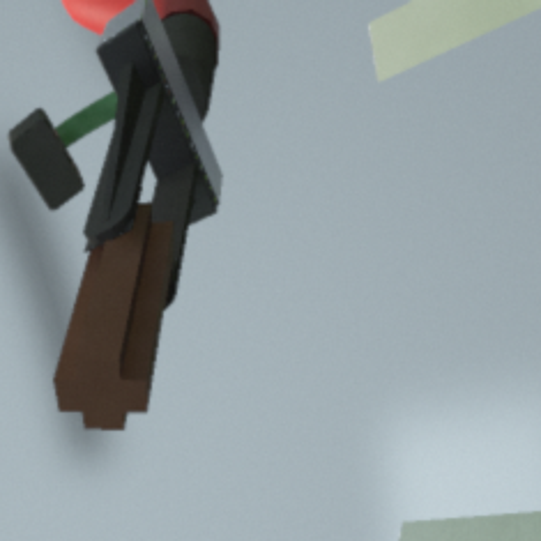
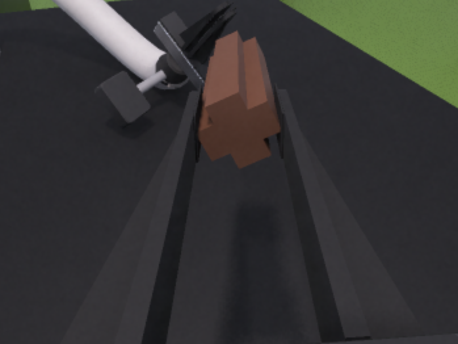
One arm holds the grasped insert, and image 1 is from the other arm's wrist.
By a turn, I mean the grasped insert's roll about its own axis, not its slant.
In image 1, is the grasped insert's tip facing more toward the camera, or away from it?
toward
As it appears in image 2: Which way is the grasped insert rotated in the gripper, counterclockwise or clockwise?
counterclockwise
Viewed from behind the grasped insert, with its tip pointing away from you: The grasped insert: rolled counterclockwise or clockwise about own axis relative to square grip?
counterclockwise
